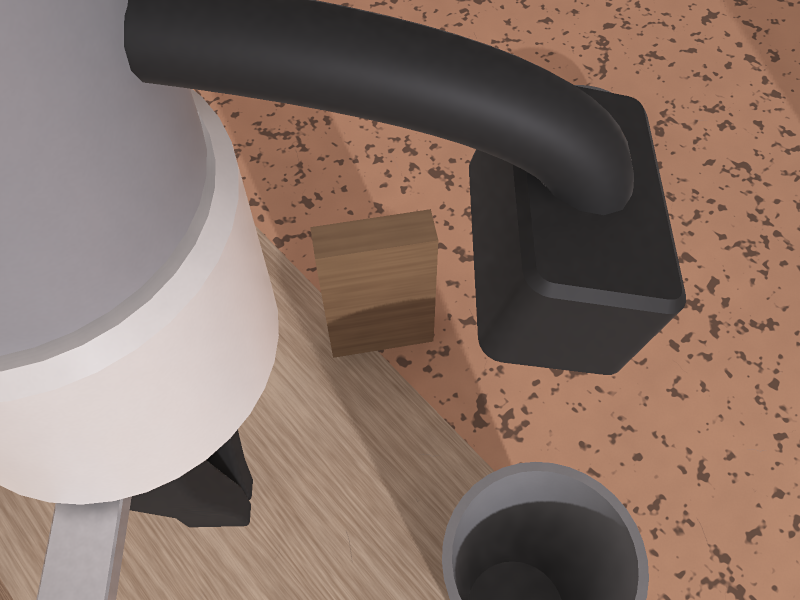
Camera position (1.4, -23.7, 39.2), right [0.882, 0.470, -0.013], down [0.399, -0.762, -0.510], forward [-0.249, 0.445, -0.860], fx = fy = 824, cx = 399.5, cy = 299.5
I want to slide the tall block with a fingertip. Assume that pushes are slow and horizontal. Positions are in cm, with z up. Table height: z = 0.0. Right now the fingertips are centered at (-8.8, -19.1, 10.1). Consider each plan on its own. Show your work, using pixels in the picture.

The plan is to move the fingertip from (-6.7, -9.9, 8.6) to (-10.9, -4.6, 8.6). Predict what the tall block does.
Center of mass: (377, 289)
Path: (394, 345) to (369, 216)
The push is 8.6 cm up, and the edge of the base is 0.9 cm past the center of mass.
Tipping takes table friction over about 0.1, and most tables have more.
Answer: It starts to tip over.

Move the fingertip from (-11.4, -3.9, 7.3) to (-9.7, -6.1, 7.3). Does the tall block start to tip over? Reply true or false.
Center of mass: (377, 289)
Path: (367, 218) to (376, 266)
The push is 7.3 cm up, and the edge of the base is 0.9 cm past the center of mass.
Tipping takes table friction over about 0.1, and most tables have more.
Answer: true

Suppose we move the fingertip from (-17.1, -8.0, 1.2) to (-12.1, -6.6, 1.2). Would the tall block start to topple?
Center of mass: (377, 289)
Path: (241, 300) to (335, 316)
The push is 1.2 cm up, and the edge of the base is 2.8 cm past the center of mass.
Tipping takes table friction over about 2.3, and most tables have less.
Answer: No
